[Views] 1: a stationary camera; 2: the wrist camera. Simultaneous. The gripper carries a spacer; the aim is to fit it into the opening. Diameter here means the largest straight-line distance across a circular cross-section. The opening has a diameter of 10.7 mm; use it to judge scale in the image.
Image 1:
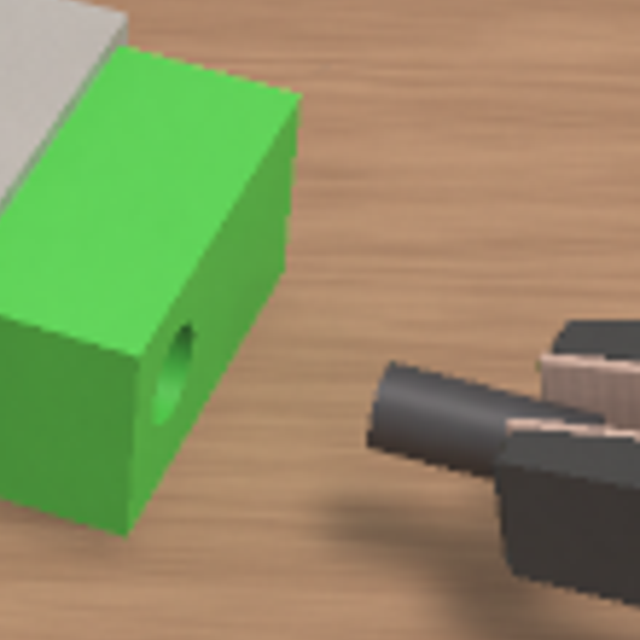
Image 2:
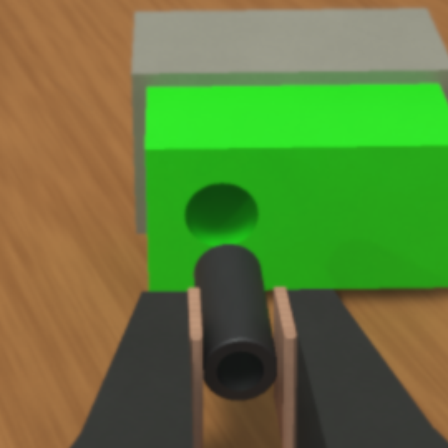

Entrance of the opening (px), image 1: [173, 374]
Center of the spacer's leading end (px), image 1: [381, 405]
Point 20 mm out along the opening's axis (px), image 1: [364, 431]
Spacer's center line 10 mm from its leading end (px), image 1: [480, 431]
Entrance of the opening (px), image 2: [221, 215]
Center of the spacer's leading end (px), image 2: [227, 273]
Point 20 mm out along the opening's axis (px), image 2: [227, 293]
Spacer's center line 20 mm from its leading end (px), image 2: [239, 365]
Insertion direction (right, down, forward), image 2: [-0.02, -0.44, 0.90]
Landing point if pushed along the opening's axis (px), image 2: [221, 190]
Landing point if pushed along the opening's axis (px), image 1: [176, 344]
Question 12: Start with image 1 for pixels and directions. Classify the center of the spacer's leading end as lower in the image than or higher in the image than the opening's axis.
Higher
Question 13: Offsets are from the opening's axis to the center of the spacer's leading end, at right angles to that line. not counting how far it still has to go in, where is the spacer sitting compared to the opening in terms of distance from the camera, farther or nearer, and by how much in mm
nearer, 2.8 mm
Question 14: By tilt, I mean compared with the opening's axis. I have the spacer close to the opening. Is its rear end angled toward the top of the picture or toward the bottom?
Top
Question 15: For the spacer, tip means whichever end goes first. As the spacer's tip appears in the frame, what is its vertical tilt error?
Tip tilted down
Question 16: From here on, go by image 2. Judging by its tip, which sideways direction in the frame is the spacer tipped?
Left
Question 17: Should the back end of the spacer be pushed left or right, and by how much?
Left, 2°
